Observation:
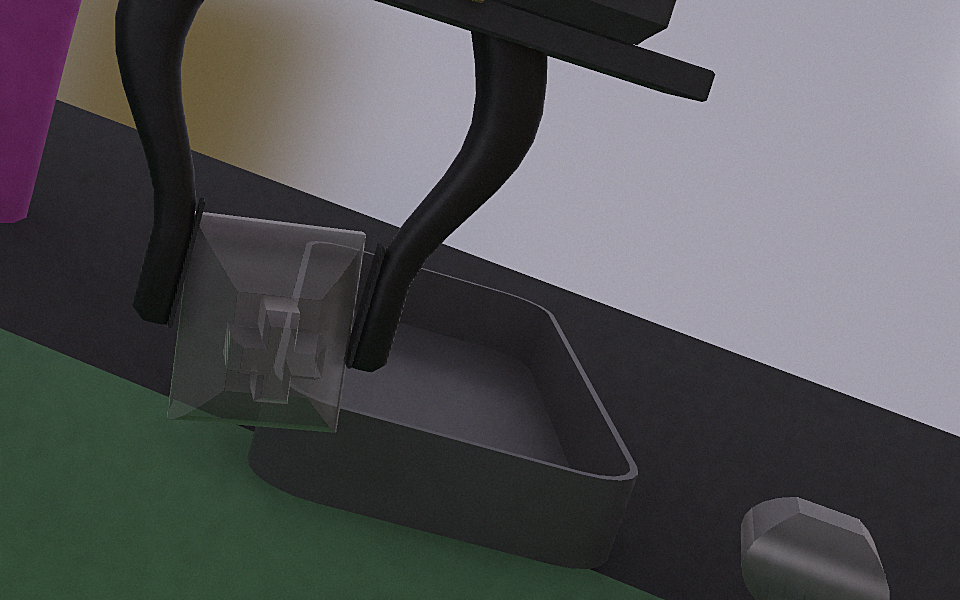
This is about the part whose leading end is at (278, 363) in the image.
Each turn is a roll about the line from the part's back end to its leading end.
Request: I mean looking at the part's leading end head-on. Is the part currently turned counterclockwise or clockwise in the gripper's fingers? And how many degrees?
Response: 8° counterclockwise
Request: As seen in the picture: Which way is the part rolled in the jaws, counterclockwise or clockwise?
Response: counterclockwise
